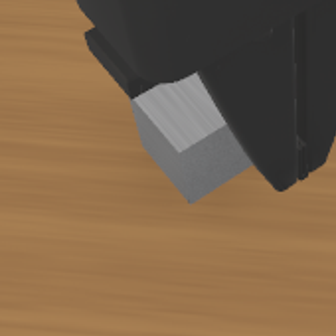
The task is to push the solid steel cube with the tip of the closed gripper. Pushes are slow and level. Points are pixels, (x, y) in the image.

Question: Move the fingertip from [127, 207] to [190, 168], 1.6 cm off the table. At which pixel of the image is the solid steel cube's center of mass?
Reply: [198, 125]

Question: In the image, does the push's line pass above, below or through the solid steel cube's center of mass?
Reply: Below it

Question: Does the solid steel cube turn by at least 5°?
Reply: Yes
